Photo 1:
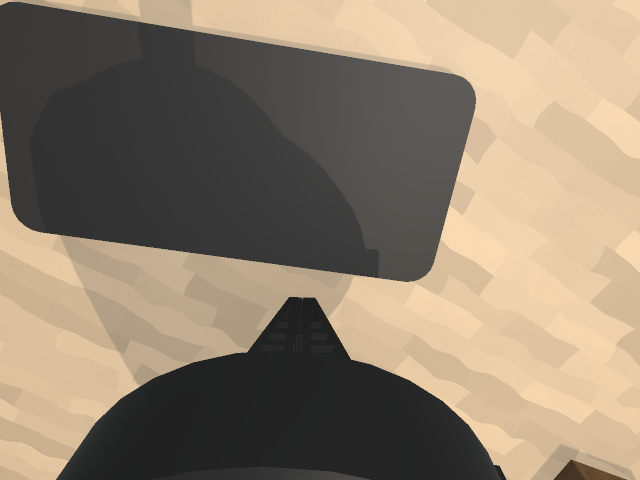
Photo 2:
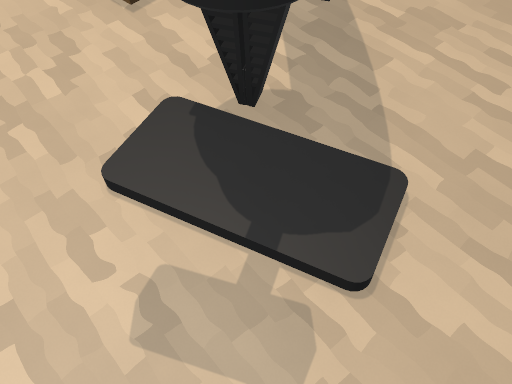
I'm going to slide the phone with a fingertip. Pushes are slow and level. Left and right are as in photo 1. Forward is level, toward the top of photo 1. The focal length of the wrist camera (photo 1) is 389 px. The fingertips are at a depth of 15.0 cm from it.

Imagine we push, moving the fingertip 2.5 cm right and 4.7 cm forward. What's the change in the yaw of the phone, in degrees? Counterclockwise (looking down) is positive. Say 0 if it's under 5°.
24

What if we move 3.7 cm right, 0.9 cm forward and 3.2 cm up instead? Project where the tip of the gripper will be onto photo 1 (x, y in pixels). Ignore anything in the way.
(419, 343)
